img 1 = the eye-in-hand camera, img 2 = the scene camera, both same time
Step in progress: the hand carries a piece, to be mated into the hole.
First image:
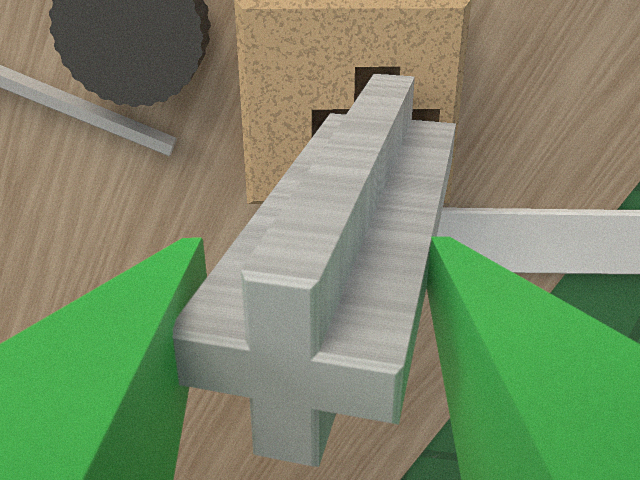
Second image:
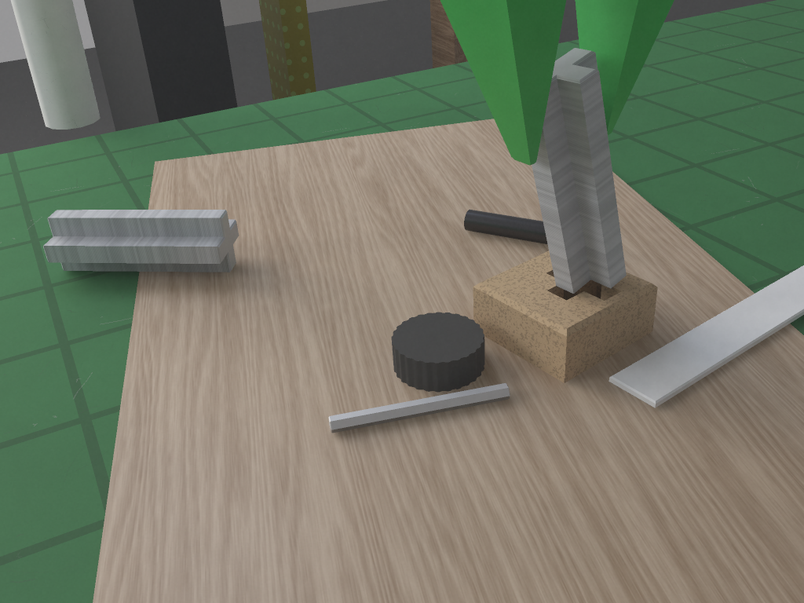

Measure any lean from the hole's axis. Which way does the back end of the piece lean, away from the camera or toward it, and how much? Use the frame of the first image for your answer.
Toward the camera, 5.1 degrees.

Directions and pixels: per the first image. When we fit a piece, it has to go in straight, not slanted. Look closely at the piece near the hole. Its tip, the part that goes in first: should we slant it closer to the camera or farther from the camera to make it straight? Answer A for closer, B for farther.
A

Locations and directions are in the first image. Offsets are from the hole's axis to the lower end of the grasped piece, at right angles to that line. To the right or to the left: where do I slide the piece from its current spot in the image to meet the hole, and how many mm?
To the left, 3 mm

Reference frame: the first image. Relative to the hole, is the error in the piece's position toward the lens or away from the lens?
Away from the lens

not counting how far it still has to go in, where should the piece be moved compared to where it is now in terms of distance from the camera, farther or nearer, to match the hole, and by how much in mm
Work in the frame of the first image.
nearer, 1 mm

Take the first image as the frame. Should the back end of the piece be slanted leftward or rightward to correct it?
It should be slanted rightward.
